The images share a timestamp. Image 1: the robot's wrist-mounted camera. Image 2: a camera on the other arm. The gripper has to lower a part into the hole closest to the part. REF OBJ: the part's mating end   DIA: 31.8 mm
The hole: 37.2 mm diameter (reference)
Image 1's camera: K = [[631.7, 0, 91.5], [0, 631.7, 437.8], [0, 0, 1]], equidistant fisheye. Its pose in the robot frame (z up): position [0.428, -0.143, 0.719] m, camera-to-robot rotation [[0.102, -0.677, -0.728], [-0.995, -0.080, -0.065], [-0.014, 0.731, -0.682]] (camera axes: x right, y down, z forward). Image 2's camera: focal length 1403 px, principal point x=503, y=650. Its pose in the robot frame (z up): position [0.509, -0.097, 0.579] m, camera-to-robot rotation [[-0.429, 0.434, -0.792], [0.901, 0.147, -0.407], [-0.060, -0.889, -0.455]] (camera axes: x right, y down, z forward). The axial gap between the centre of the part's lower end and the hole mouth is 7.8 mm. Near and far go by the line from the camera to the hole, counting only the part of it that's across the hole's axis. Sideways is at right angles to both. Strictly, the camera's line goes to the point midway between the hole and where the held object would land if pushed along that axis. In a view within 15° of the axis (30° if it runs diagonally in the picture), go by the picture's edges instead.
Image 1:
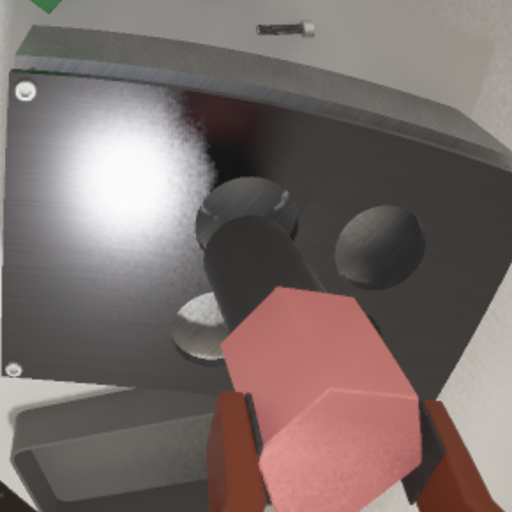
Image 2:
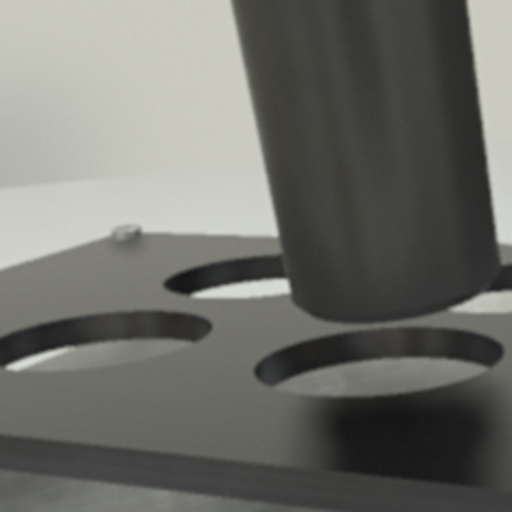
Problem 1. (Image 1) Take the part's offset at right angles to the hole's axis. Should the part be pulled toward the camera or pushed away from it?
pulled
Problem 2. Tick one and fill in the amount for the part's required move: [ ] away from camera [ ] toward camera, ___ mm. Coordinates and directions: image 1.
Toward camera, 7 mm
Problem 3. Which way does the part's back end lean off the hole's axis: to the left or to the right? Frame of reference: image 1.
right
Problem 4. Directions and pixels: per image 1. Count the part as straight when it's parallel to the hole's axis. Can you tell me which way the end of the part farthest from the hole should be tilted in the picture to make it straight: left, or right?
Left
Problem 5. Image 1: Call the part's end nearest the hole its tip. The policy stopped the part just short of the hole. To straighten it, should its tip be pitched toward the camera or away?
Its tip should be pitched toward the camera.
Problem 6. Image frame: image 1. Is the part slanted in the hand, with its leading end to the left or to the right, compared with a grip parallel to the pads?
left
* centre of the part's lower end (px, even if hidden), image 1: x=247, y=255
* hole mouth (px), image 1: x=247, y=225
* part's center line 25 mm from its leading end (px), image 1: x=265, y=290
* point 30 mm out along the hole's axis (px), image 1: x=265, y=270
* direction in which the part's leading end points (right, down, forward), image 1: [-0.03, -0.68, 0.74]
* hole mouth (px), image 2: x=379, y=358
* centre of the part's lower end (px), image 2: x=398, y=293
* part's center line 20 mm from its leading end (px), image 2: x=375, y=155
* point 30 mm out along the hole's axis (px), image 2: x=358, y=145
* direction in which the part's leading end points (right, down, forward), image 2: [0.12, 0.85, 0.50]
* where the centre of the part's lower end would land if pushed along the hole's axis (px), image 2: x=403, y=345
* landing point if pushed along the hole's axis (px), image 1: x=243, y=244
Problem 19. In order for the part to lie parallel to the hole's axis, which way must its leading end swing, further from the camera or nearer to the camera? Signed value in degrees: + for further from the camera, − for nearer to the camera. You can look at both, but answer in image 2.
-3
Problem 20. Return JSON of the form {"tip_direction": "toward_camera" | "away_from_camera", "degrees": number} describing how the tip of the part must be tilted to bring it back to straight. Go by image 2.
{"tip_direction": "toward_camera", "degrees": 3}
